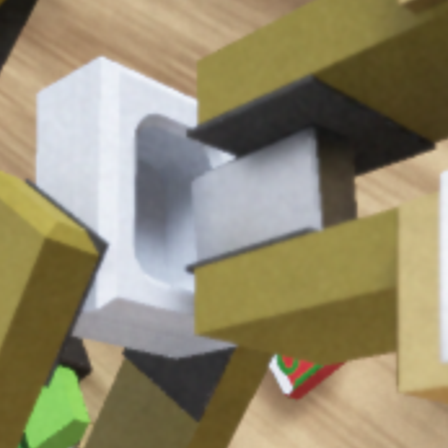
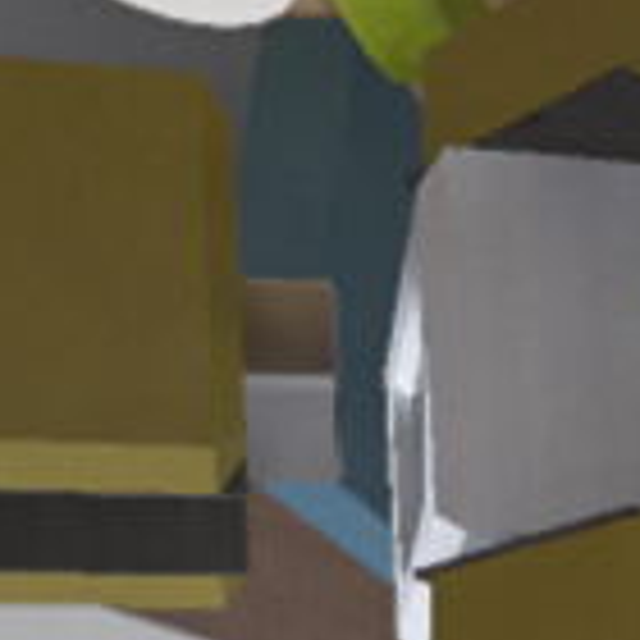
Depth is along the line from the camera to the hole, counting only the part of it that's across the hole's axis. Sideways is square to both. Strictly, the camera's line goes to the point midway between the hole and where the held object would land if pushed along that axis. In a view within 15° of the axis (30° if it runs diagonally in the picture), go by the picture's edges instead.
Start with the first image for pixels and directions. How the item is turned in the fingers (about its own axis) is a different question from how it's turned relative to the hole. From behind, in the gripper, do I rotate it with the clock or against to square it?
with

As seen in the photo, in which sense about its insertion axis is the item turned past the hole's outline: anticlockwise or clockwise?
anticlockwise

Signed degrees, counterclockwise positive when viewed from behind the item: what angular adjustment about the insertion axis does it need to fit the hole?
-4

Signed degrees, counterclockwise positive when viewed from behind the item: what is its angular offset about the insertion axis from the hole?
+4

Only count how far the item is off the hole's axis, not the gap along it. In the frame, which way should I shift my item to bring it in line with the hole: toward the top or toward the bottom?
top

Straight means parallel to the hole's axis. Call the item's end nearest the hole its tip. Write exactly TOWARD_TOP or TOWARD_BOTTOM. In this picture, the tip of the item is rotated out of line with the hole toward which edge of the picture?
TOWARD_BOTTOM

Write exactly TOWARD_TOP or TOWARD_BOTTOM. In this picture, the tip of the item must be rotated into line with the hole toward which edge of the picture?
TOWARD_TOP

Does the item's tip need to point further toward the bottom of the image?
No
